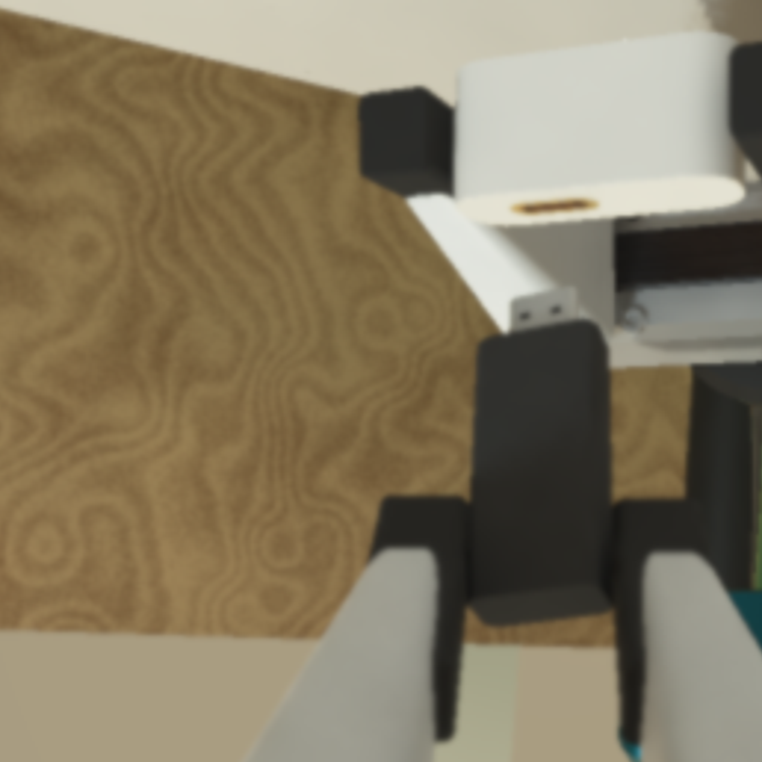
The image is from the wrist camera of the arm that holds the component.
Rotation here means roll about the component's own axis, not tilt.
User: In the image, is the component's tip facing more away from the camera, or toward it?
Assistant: Away
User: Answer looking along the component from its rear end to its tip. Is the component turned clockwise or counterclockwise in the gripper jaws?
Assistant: Counterclockwise
